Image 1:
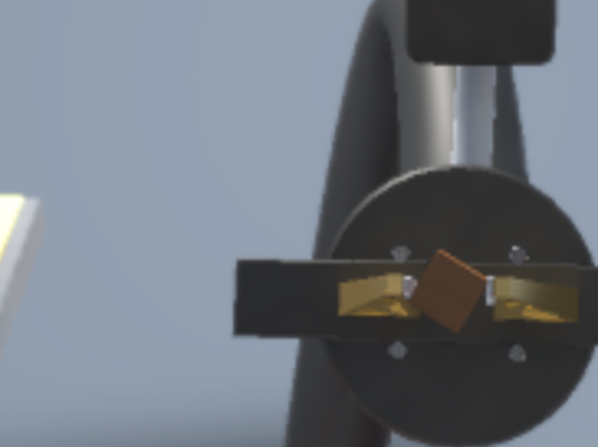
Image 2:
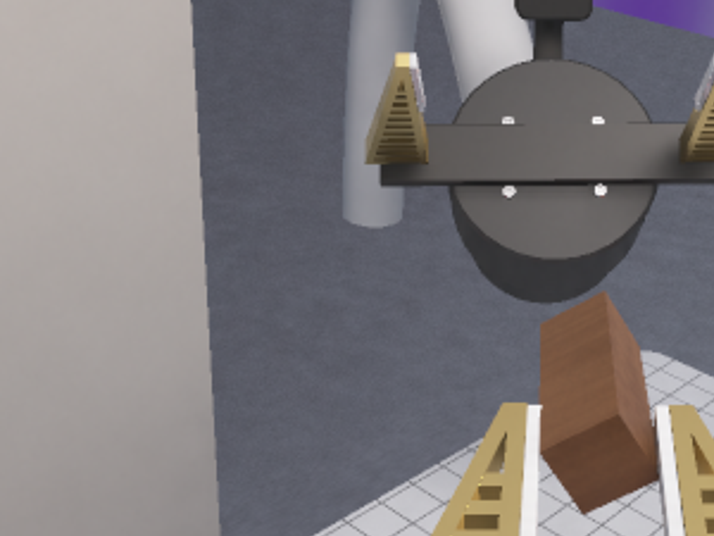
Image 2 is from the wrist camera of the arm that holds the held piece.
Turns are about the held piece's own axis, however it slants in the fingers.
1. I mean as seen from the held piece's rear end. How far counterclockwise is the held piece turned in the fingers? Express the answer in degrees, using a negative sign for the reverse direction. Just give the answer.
+30.2
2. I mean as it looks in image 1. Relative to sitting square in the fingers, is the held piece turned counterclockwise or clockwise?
Clockwise
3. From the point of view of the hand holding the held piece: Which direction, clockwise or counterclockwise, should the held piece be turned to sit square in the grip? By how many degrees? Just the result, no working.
Clockwise, 30.2 degrees
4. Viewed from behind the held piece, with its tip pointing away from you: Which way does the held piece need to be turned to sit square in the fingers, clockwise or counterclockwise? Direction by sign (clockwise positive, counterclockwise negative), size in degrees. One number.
+30.2
